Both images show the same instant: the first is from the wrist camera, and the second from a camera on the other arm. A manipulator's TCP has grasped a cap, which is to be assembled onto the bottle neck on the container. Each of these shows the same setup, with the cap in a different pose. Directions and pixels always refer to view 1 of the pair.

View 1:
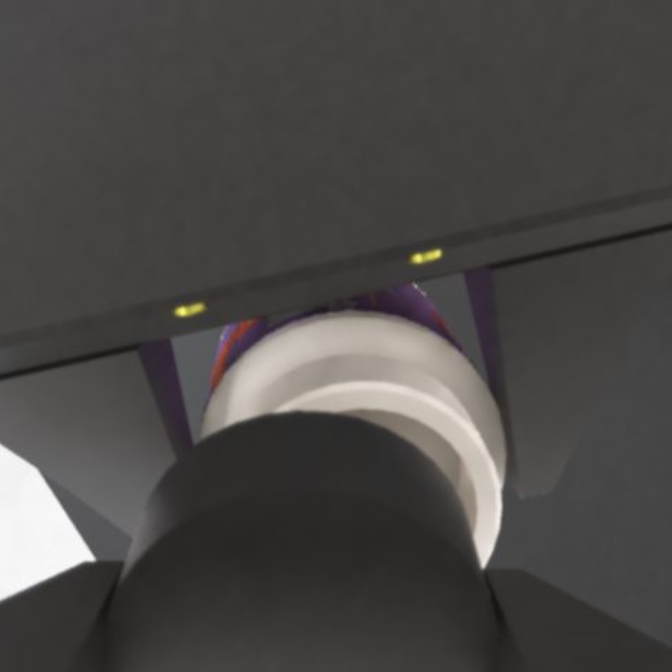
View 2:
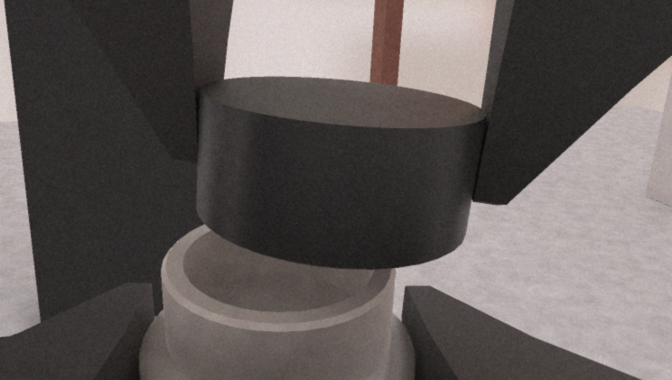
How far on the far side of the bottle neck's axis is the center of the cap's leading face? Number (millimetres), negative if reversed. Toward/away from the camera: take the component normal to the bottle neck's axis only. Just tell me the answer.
0.5

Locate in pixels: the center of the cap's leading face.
[305, 562]

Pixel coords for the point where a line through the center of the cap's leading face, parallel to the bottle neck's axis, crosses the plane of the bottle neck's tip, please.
[303, 528]

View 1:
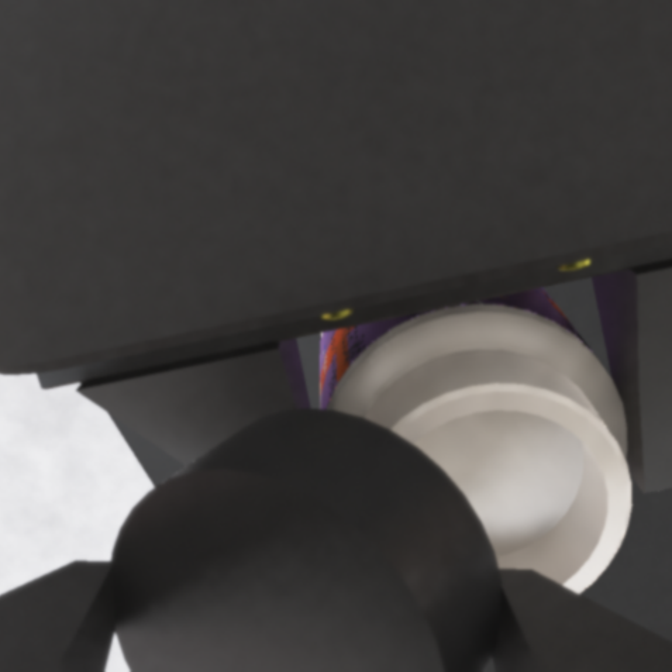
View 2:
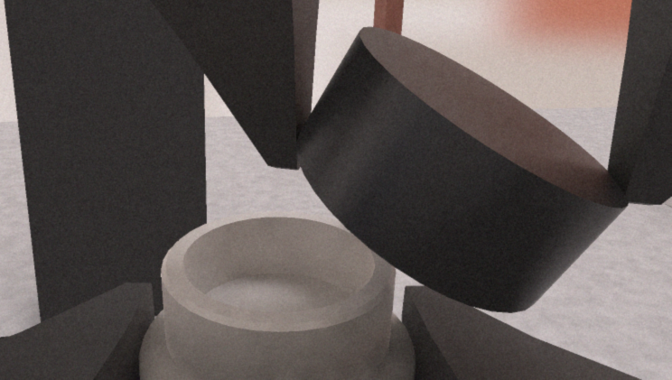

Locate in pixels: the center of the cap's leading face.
[339, 566]

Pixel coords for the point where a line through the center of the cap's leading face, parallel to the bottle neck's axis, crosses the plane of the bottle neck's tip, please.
[338, 517]

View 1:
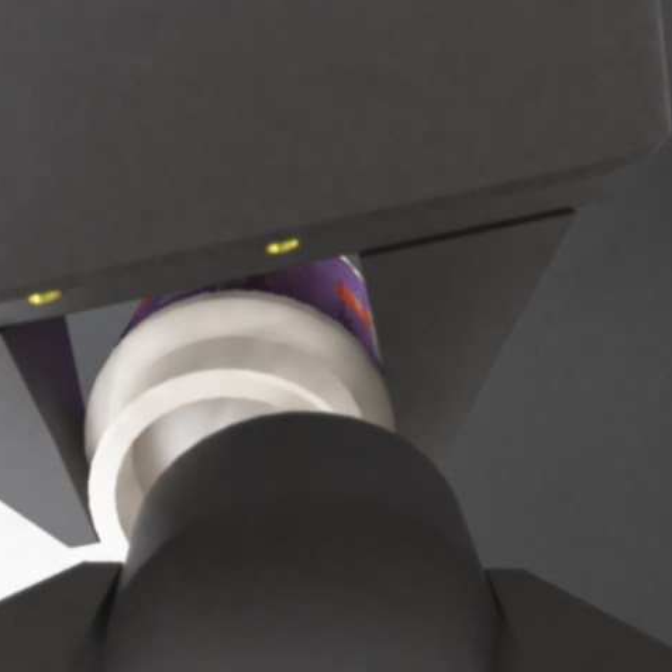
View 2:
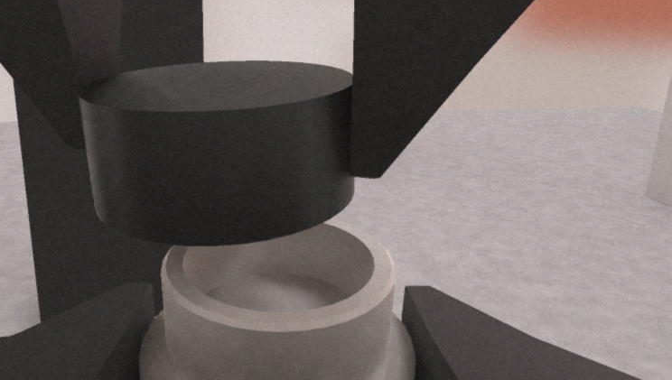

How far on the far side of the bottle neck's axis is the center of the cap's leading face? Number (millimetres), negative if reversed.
1.4

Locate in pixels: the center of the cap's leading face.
[300, 561]

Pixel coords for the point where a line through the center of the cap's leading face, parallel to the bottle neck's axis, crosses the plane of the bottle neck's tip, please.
[302, 517]

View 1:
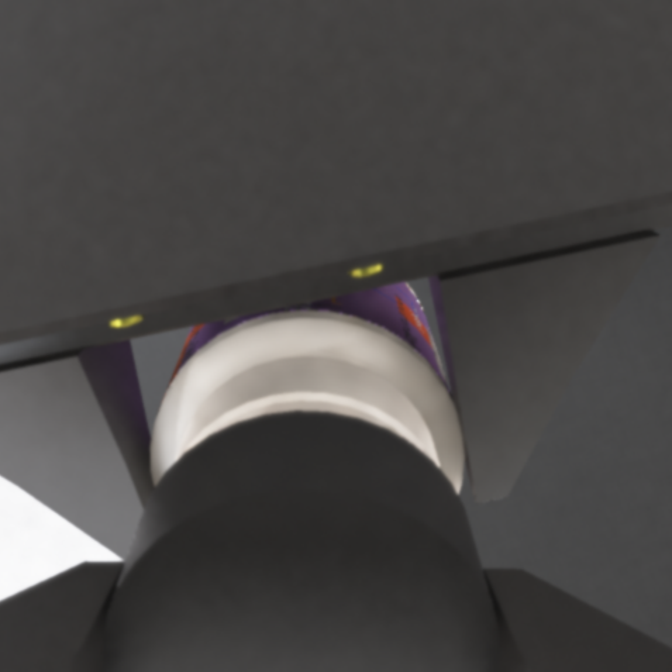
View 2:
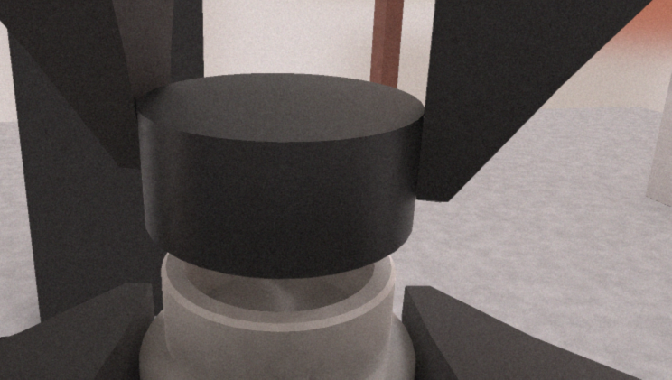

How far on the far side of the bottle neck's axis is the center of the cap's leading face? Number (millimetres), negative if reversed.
0.0

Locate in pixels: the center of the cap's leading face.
[305, 562]

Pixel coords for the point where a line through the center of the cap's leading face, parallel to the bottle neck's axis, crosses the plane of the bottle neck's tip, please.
[306, 525]

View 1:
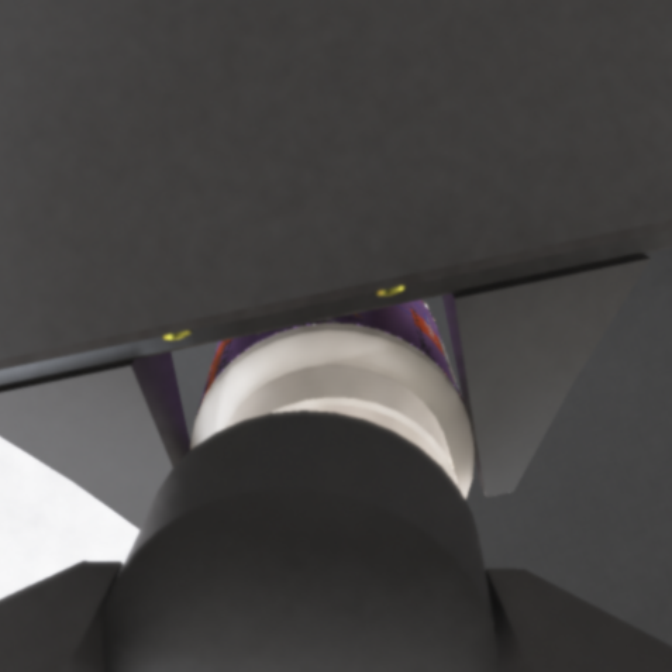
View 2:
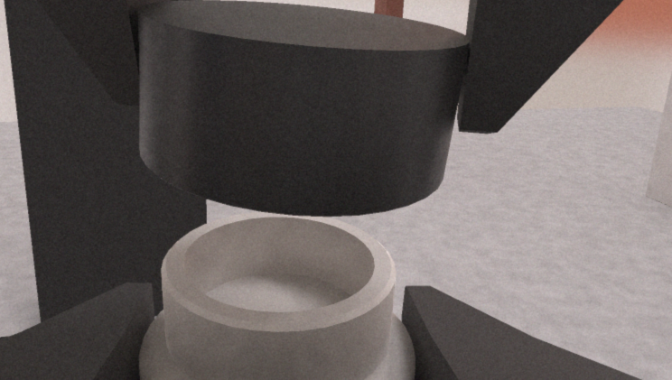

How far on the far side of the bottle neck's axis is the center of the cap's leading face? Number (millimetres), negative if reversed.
-7.3

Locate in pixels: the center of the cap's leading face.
[311, 562]

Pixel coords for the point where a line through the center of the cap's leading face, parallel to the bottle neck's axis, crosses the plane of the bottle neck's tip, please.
[313, 479]

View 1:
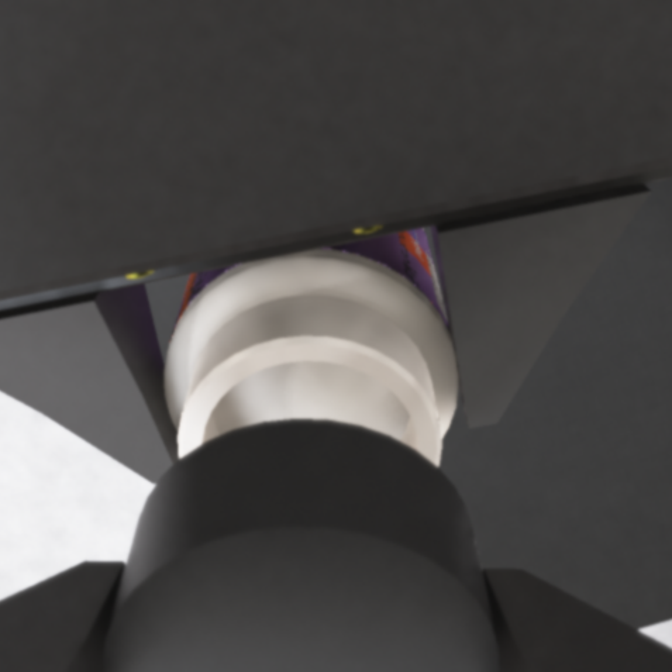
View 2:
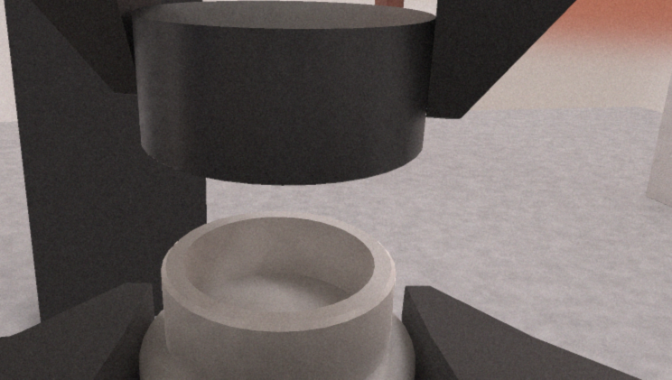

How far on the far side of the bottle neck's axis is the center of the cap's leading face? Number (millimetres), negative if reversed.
0.0

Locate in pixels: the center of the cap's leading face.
[305, 556]

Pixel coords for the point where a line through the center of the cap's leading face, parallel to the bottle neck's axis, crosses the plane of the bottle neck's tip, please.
[308, 453]
